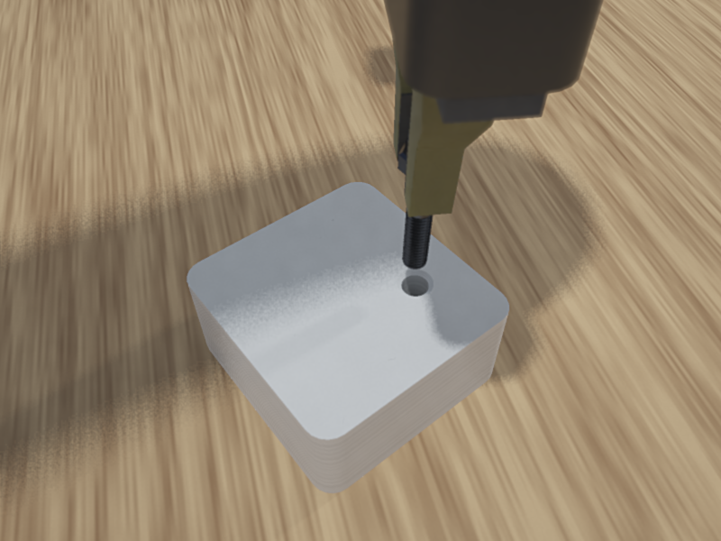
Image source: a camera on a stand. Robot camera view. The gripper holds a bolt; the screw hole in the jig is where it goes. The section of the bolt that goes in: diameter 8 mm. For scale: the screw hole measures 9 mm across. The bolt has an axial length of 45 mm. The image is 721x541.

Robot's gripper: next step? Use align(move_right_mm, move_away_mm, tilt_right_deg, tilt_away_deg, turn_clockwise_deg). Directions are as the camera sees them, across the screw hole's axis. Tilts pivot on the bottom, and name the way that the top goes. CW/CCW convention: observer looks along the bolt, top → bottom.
align(0.9, -0.2, -1, 3, 0)

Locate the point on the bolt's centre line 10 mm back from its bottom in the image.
(416, 239)

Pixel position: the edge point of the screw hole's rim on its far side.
(416, 272)

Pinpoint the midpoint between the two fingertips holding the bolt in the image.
(421, 176)

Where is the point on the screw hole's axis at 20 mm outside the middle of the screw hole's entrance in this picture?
(419, 240)

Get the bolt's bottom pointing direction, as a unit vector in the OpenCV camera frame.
[0.00, 0.62, 0.78]

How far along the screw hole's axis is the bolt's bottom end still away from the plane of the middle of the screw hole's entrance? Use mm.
10.6 mm

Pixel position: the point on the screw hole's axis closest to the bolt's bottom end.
(417, 261)

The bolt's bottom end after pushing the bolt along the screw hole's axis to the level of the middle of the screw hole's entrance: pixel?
(412, 282)

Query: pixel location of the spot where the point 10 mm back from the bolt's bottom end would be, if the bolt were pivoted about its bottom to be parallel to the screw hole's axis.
(416, 238)
